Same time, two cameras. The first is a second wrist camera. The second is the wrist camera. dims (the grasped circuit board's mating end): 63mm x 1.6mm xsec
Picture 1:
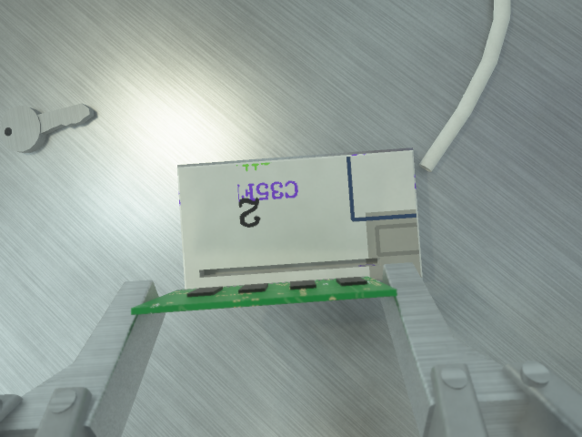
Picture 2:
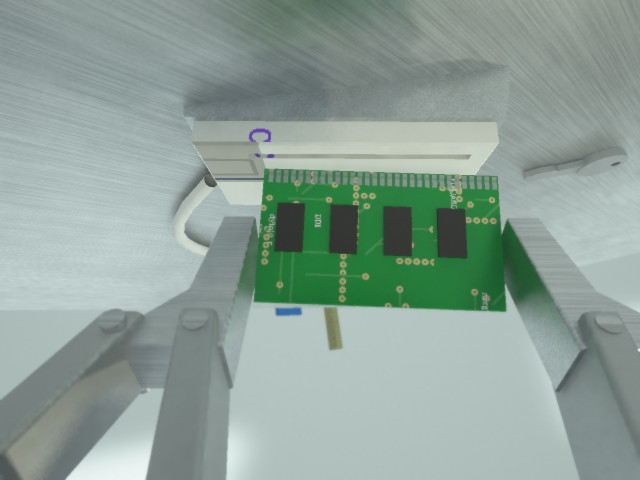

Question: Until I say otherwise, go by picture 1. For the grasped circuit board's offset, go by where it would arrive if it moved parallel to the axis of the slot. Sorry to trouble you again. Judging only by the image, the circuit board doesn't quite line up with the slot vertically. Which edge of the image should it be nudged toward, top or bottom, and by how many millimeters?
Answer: Top, 4.8 mm

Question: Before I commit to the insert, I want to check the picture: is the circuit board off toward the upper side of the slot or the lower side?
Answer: It's off toward the lower side in the picture.

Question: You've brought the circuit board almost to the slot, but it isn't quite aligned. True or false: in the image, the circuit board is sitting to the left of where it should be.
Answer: True

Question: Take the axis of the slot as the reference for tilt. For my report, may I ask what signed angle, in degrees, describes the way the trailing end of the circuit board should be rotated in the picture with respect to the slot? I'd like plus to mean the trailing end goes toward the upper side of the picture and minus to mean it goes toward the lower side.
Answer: -4°
